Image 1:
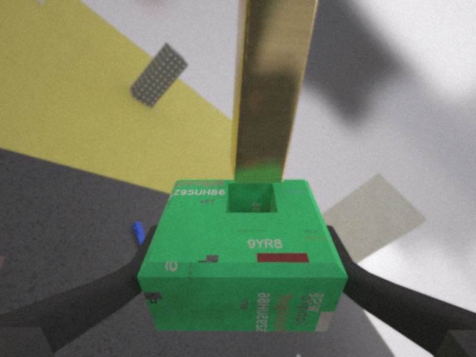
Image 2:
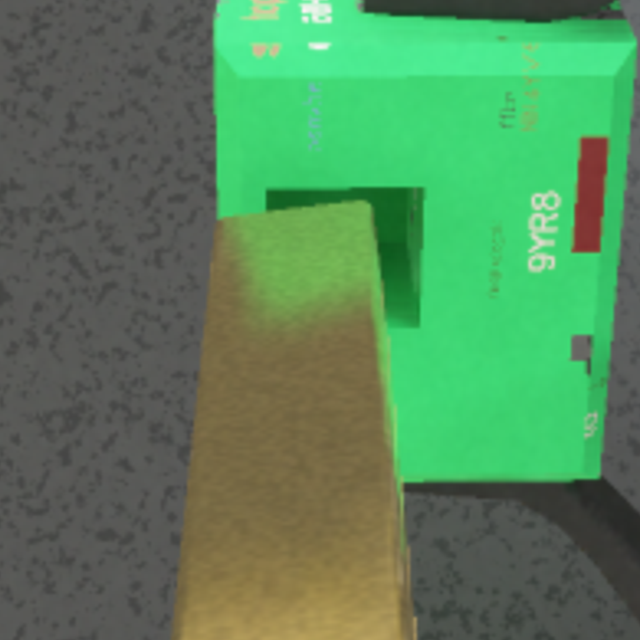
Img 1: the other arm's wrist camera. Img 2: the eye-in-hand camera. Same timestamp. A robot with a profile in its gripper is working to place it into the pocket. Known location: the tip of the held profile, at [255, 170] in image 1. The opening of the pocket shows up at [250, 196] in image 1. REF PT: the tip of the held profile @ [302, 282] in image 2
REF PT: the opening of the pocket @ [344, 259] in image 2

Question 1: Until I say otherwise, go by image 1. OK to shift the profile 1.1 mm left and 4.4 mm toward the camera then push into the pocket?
No. Tilt the profile's rear end 4 deg left, pivoting on its leading end. Roll it 7 deg clockwise, as seen from its rear end. Then make that move, and slide it straight in.
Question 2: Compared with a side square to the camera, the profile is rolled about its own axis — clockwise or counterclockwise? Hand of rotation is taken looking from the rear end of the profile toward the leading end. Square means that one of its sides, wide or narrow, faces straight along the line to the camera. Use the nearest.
Counterclockwise
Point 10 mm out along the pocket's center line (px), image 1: [251, 170]
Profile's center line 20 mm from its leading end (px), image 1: [262, 107]
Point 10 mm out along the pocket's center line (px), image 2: [348, 306]
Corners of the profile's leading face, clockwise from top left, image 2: [212, 218], [371, 199], [389, 344], [235, 362]
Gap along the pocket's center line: 7.5 mm
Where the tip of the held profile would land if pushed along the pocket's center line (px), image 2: [300, 247]
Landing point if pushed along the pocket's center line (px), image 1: [254, 189]
